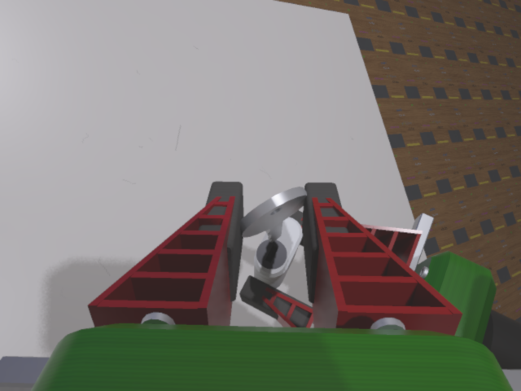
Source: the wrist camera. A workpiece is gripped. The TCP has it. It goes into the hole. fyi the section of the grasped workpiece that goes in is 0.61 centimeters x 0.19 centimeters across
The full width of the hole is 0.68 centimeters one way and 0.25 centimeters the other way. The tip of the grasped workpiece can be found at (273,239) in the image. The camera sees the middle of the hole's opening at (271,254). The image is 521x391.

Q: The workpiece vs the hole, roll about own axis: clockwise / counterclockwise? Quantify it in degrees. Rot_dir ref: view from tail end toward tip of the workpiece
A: Clockwise, 33°

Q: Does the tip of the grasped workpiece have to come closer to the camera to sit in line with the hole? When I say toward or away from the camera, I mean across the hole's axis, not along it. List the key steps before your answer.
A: Tip at (273,239), hole at (271,254)
Gap along the axis ≈ 1.8 mm
Pushed straight in, it lands at (272,240)
Its miss has a component of 13.8 px farther from the camera
Scale that way ≈ 2.45 px/mm
Offset = 13.8 / 2.45 = 5.6 mm
Answer: Yes

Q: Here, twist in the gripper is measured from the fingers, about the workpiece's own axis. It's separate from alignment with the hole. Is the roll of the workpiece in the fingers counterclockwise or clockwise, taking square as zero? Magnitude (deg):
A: Counterclockwise, 31°

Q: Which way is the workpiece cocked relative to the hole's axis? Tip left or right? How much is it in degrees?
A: Right, 1°

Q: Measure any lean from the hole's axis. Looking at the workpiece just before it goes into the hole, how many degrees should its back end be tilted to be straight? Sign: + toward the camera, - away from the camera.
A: -6°

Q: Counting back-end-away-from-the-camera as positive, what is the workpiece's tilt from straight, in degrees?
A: -6 degrees
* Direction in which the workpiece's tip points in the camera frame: [0.03, 0.29, 0.96]
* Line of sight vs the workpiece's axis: 10°
